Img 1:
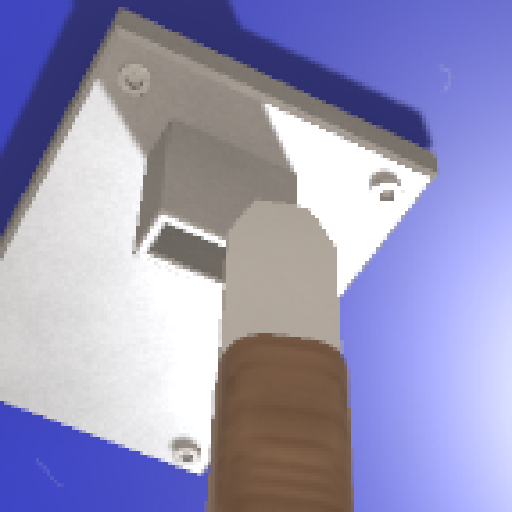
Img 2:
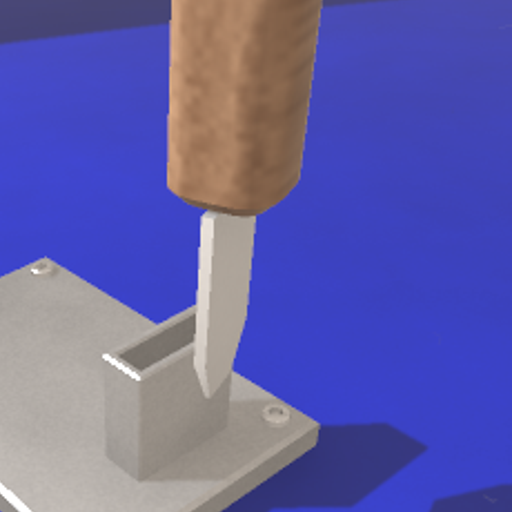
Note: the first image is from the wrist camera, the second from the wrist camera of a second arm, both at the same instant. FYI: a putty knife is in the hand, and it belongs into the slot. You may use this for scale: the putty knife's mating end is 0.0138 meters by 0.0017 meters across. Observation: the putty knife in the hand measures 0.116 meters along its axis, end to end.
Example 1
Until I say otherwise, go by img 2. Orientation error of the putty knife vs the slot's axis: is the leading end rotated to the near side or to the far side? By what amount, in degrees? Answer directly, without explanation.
0 deg

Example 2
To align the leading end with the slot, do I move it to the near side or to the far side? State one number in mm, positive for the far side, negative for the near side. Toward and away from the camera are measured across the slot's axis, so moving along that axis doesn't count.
11.1

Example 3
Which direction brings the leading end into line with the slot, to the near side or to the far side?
far side

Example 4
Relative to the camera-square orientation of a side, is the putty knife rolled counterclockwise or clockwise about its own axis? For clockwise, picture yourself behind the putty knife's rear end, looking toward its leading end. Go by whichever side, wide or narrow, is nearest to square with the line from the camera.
clockwise

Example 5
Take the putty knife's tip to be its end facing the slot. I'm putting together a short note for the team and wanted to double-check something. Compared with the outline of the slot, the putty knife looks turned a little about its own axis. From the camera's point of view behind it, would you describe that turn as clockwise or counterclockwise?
Counterclockwise

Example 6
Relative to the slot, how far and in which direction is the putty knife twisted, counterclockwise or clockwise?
It's twisted 19° counterclockwise.

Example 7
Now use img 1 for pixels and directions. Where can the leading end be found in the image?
[281, 205]

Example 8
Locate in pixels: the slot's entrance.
[215, 262]

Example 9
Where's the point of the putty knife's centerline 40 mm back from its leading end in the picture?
[279, 435]

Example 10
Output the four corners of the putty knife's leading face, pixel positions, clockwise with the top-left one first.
[255, 199], [308, 206], [307, 211], [254, 204]

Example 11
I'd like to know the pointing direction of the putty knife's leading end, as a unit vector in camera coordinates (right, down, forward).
[0.06, -0.66, 0.75]

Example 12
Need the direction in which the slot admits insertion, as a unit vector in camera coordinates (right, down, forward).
[0.06, -0.66, 0.75]

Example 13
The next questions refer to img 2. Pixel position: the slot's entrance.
[170, 338]

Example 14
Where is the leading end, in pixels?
[217, 384]

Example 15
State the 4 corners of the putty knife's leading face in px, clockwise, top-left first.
[225, 370], [230, 372], [210, 398], [204, 396]

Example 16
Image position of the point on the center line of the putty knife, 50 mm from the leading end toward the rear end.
[243, 31]

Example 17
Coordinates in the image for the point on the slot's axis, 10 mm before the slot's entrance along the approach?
[171, 284]

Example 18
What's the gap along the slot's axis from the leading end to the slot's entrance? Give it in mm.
0.2 mm

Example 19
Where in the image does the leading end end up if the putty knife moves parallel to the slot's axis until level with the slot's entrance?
[217, 385]

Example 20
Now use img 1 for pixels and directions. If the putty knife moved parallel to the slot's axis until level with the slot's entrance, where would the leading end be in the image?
[281, 204]

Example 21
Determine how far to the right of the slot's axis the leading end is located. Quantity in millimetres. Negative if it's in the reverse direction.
8.4

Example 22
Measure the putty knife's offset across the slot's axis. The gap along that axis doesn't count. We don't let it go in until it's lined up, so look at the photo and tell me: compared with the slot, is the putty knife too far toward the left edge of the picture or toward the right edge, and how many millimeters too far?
Toward the right edge, 8.4 mm
